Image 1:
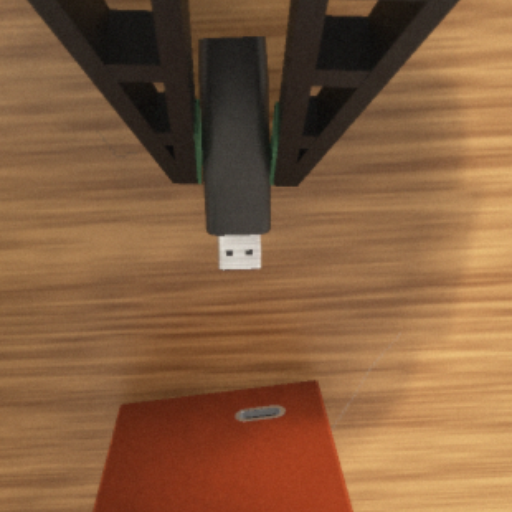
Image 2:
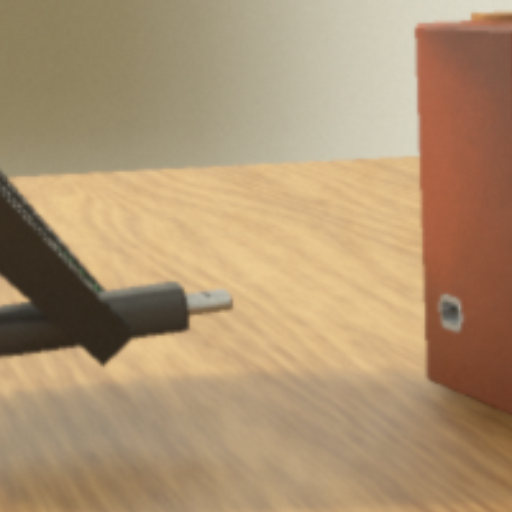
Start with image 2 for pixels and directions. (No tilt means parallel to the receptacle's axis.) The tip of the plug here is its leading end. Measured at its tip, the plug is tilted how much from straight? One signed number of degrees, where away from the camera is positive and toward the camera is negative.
-6°
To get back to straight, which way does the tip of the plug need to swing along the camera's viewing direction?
Away from the camera
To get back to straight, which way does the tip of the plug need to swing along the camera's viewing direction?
Away from the camera
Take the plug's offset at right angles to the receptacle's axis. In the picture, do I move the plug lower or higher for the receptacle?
Move it lower in the picture.
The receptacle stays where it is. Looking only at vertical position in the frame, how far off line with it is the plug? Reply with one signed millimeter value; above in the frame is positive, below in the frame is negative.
+4.5 mm
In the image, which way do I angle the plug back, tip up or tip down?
Tip down
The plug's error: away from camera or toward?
Toward the camera.
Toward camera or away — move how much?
0.6 mm away from the camera.
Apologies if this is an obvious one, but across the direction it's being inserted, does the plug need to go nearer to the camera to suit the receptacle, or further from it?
further
